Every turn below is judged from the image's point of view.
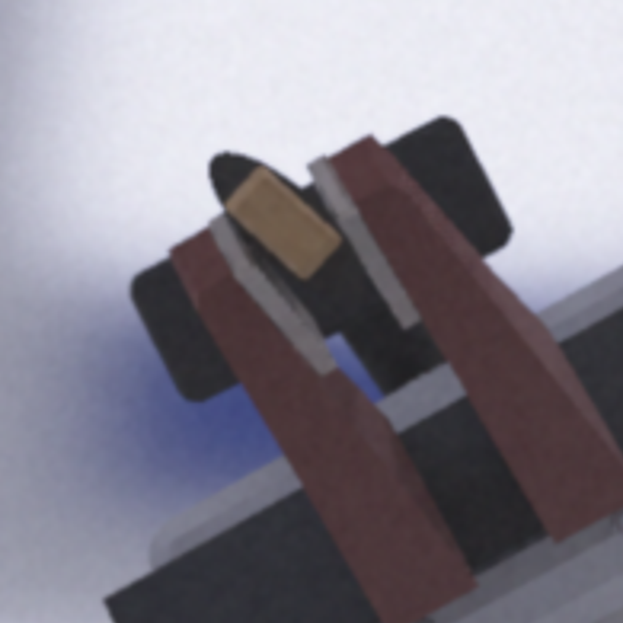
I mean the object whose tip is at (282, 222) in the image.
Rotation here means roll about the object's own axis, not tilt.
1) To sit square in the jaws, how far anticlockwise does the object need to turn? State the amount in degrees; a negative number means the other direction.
-18
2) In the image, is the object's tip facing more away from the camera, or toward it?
Toward
